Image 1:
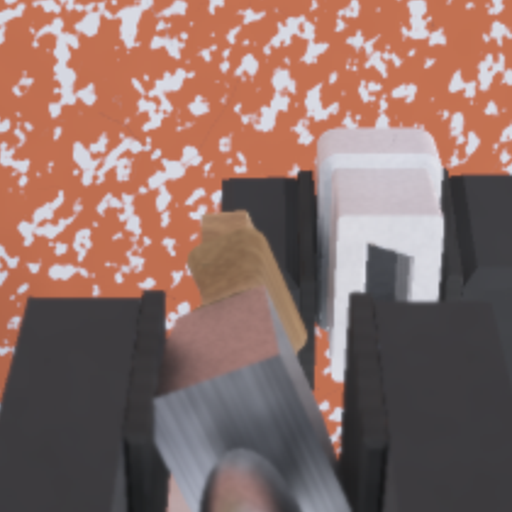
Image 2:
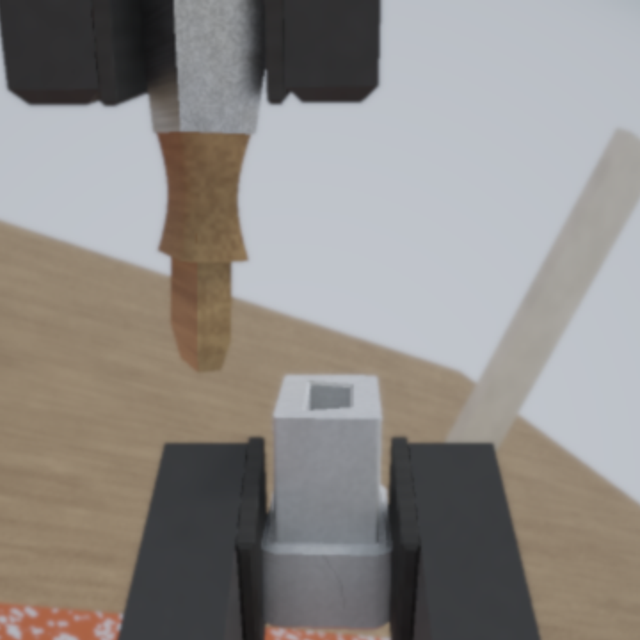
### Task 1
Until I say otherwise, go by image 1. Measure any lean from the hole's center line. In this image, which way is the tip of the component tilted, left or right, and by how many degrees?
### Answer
Left, 2 degrees

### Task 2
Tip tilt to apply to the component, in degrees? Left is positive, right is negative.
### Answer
-2°

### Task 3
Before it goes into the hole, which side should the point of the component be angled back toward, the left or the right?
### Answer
It should be angled back toward the right.

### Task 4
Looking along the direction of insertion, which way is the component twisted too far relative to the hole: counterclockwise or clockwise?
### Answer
counterclockwise

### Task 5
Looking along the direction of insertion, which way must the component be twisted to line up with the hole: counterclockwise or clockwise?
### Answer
clockwise

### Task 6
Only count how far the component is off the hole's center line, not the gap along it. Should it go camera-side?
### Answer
No.

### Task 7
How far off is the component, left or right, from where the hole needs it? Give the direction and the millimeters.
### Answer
15 mm left

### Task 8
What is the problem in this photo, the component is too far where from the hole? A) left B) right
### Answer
A

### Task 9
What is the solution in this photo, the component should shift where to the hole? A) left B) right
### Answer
B
